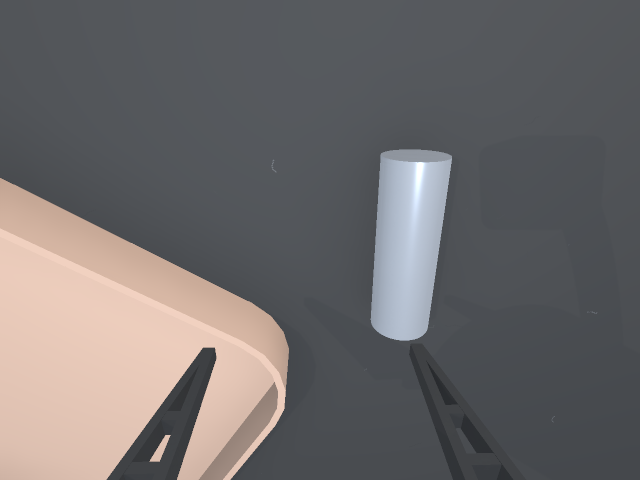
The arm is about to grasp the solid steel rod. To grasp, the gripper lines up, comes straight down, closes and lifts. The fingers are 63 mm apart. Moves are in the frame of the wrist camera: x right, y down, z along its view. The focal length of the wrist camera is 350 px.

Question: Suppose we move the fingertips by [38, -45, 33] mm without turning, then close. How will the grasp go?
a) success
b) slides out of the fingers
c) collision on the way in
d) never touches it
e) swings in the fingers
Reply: a
